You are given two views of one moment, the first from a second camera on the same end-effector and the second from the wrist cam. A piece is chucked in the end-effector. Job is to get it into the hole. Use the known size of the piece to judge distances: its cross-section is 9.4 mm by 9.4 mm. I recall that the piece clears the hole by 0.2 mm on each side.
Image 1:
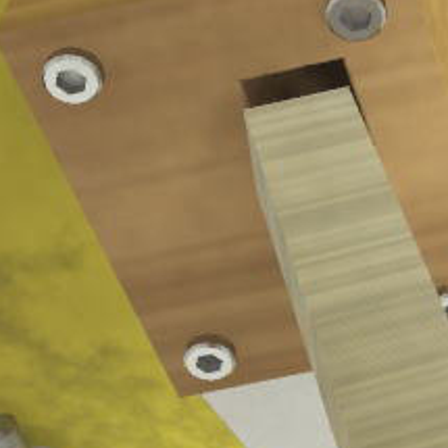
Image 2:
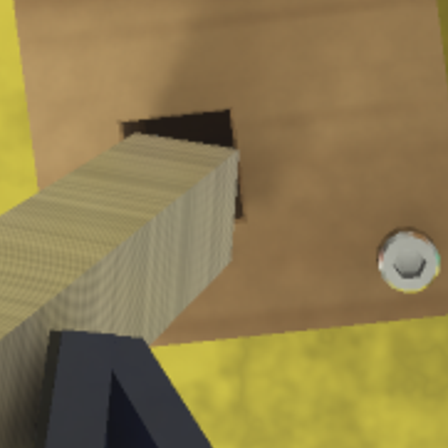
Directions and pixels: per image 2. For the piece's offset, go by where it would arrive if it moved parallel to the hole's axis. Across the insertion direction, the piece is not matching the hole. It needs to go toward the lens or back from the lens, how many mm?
Toward the lens, 0.6 mm.
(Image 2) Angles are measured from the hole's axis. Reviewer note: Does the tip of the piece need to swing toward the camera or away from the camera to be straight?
The tip needs to swing 5° toward the camera.
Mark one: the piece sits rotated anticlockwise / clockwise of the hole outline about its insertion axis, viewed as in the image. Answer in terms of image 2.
clockwise
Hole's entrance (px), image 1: [306, 113]
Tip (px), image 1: [301, 139]
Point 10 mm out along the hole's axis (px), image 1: [299, 180]
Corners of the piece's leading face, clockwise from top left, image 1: [243, 109], [348, 86], [356, 166], [256, 190]
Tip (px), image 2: [182, 196]
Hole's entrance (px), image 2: [182, 171]
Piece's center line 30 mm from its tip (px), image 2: [58, 295]
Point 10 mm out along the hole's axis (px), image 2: [181, 208]
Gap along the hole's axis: 4.9 mm
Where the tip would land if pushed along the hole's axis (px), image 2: [182, 178]
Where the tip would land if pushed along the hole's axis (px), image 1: [305, 107]
